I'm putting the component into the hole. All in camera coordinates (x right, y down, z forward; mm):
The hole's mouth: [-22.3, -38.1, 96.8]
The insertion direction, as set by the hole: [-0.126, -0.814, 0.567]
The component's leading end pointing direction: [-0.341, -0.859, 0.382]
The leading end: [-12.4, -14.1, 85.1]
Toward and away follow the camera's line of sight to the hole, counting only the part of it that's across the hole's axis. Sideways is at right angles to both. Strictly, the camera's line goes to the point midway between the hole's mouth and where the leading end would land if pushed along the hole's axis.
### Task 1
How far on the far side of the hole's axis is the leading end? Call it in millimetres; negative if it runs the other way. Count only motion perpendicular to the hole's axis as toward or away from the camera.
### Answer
3.2
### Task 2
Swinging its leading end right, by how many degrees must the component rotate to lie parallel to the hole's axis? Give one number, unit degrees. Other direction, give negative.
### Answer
14
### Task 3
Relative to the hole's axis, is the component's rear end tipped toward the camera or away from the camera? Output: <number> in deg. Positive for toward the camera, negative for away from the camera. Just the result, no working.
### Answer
-9
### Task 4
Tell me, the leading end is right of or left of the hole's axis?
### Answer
Right
